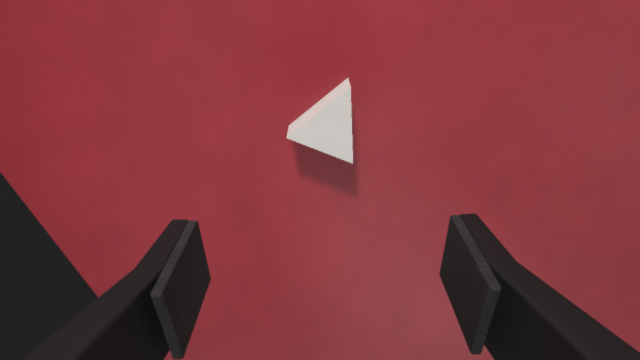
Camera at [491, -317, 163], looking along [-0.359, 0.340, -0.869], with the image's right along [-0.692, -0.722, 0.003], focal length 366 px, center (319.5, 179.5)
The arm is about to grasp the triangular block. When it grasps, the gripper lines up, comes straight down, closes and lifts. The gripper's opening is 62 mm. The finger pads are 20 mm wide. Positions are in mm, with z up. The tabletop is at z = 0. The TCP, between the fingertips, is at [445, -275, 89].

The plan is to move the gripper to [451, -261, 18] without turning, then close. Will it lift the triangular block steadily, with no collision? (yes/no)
no

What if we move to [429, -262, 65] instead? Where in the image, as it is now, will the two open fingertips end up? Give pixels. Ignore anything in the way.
[238, 250] and [418, 246]

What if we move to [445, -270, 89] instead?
[192, 261] and [426, 256]

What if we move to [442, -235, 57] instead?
[169, 254] and [333, 251]

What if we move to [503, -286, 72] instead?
[57, 38] and [322, 32]

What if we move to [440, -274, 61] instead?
[239, 203] and [425, 199]

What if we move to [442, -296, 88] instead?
[268, 208] and [521, 203]

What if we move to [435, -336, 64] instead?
[397, 88] and [626, 83]

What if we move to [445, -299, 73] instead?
[273, 164] and [497, 159]
